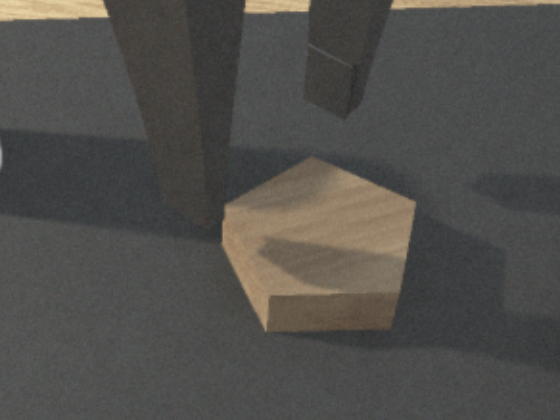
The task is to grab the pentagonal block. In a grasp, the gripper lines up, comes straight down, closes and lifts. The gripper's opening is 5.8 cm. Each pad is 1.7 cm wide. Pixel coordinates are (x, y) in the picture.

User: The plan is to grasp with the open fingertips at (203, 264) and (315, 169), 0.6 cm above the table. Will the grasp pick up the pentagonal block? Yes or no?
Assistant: Yes
